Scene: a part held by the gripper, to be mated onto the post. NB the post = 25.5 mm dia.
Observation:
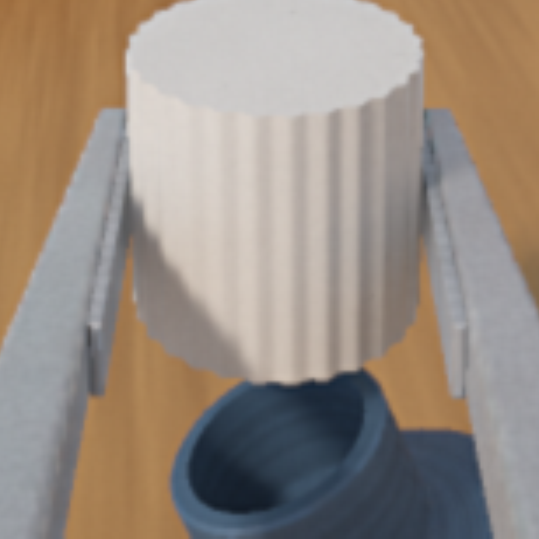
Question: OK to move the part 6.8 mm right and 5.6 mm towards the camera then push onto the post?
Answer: Not yet. That move goes the wrong way. Tilt the part's tail end 21 degrees left and 6 degrees away from the camera, pivoting on its lower end. Shift the part 6.8 mm left and 5.6 mm towards the camera. Then push it straight on.
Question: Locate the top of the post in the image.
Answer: (275, 437)
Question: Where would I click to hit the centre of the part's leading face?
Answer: (276, 290)
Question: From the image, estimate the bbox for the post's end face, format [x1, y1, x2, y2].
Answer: [172, 357, 380, 528]
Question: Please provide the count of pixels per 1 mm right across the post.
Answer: 9.4
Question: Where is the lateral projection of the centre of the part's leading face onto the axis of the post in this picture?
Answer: (232, 345)
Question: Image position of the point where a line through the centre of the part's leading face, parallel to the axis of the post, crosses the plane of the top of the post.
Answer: (316, 379)
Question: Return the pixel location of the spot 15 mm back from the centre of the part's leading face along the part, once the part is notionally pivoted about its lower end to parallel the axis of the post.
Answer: (224, 177)
